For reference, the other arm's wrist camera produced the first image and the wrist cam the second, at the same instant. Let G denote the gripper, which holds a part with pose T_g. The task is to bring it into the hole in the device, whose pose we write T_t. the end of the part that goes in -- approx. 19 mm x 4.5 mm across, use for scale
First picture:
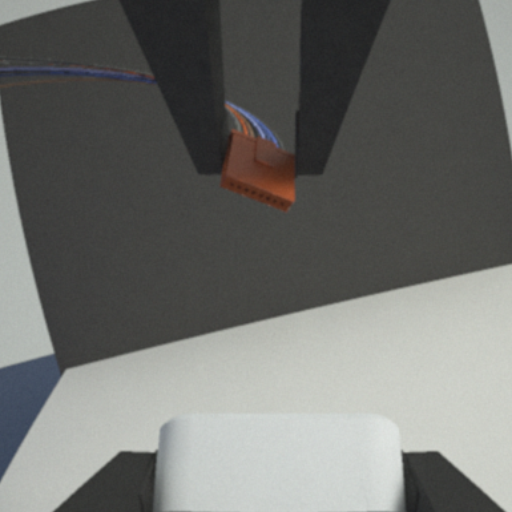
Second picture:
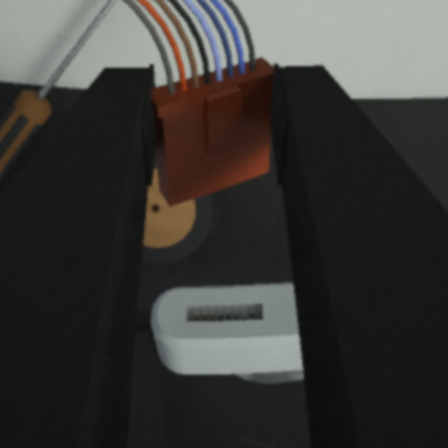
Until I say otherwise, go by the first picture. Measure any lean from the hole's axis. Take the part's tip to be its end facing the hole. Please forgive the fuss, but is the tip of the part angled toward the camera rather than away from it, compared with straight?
Yes
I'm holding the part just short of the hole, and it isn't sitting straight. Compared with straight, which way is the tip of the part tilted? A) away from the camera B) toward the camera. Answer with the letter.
B
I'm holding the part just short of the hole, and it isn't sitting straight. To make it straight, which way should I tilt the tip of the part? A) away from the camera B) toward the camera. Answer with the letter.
A
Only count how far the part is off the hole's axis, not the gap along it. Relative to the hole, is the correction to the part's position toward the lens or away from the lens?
Away from the lens
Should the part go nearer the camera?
No
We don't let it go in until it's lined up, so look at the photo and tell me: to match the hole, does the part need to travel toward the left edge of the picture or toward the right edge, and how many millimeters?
Toward the right edge, 0.8 mm
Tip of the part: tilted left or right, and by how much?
Left by 2°
